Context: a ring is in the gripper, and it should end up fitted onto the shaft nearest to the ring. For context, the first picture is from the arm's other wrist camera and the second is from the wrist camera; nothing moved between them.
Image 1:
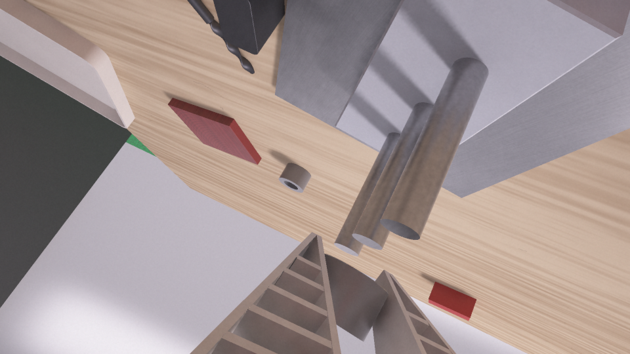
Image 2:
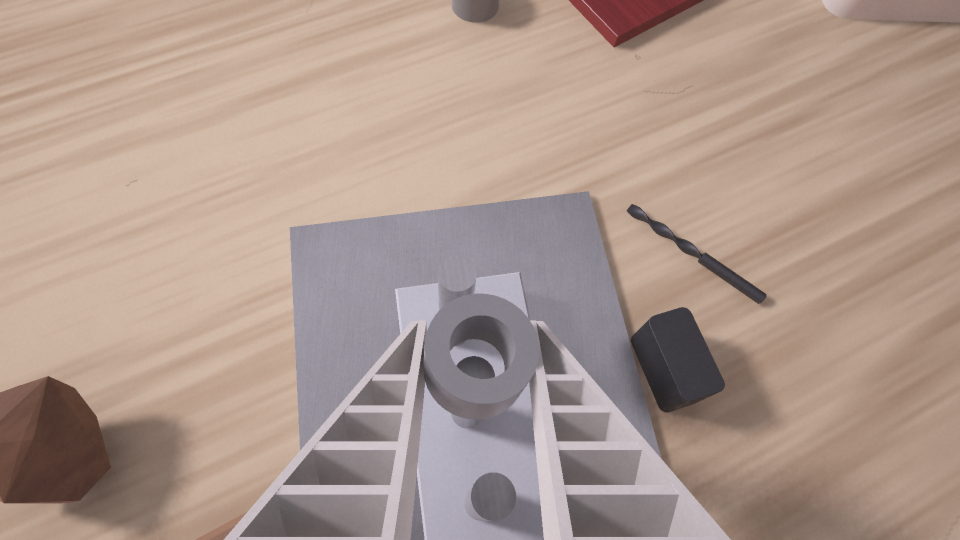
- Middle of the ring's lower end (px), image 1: (353, 273)
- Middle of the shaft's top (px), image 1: (367, 241)
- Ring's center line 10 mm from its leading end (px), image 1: (334, 306)
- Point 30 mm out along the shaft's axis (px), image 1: (317, 347)
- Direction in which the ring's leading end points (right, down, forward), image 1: [0.52, -0.81, 0.27]
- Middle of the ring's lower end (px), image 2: (474, 367)
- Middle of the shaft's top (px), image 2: (474, 376)
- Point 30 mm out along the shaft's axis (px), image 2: (481, 337)
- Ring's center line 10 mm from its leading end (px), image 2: (480, 352)
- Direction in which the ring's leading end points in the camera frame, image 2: [-0.11, 0.44, 0.89]
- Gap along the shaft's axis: 9.4 mm
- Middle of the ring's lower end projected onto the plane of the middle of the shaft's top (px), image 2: (472, 378)
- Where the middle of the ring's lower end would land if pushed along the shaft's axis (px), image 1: (368, 242)

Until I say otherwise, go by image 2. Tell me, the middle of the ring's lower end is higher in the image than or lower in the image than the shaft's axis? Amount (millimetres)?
0.3 mm lower

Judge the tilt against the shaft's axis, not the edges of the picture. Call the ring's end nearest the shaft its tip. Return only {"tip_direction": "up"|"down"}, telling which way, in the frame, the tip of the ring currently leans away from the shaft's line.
{"tip_direction": "down"}

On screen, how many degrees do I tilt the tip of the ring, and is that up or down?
3°, up

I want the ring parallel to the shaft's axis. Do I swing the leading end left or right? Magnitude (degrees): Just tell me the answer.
3° right

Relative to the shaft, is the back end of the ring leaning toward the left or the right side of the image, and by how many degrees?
Toward the right side, 3 degrees

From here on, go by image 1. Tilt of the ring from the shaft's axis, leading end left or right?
Right

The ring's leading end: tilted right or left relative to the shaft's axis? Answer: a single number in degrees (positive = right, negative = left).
4
